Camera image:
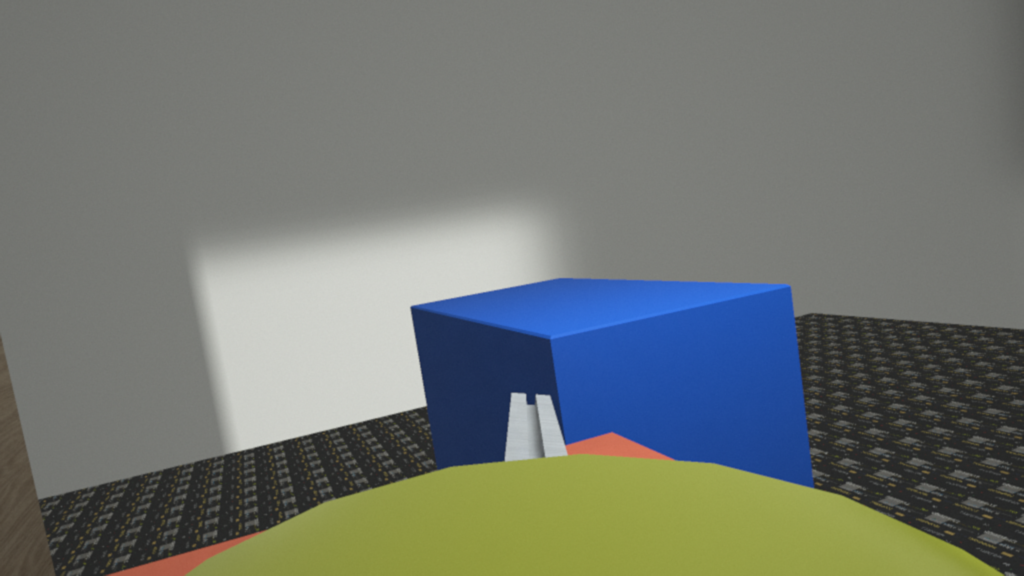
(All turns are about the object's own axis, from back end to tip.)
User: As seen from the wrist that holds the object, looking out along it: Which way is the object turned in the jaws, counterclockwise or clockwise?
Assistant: Clockwise
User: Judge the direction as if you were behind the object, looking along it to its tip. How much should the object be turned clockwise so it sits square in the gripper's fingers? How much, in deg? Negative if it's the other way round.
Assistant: -5
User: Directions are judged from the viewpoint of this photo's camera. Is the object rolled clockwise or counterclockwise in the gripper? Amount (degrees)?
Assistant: Clockwise, 5°
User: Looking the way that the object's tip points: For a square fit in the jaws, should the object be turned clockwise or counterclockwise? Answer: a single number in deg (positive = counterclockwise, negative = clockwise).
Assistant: +5
